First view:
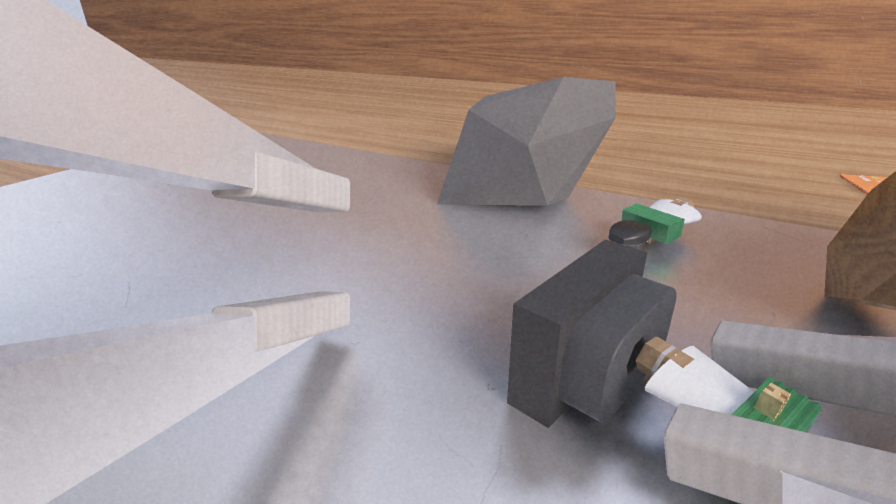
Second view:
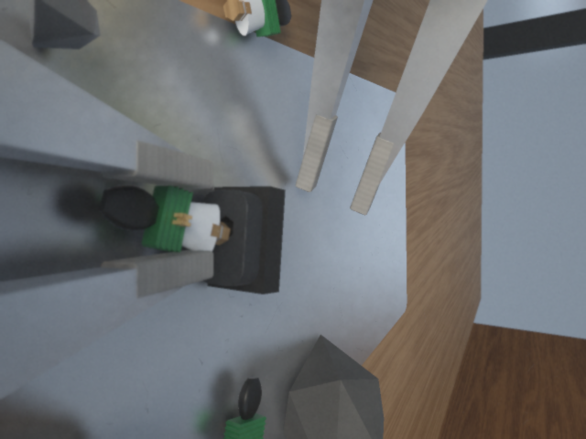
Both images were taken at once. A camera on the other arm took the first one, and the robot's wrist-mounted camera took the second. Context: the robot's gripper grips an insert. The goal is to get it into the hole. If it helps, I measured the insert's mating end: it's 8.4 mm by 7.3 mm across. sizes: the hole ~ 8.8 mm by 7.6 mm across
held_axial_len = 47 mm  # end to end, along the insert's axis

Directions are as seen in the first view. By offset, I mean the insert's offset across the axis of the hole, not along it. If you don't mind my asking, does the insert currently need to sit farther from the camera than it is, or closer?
closer
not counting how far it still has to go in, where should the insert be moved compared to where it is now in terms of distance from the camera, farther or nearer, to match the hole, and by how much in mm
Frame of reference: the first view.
nearer, 1.8 mm
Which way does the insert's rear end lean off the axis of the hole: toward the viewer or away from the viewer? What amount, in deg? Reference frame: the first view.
toward, 5 degrees
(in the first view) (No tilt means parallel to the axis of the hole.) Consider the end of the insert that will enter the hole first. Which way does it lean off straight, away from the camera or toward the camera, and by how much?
Away from the camera, 5°
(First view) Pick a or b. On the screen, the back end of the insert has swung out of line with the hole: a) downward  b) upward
a
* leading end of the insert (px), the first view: [646, 352]
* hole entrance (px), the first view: [635, 355]
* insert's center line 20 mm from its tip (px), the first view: [738, 410]
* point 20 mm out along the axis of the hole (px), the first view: [736, 400]
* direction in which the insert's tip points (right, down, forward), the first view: [-0.62, -0.42, 0.66]
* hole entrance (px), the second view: [224, 227]
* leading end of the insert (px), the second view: [222, 234]
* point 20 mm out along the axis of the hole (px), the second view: [185, 224]
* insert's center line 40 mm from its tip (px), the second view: [126, 206]
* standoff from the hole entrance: 1.2 mm
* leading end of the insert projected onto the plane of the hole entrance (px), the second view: [224, 234]
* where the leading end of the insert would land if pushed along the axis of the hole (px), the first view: [640, 349]
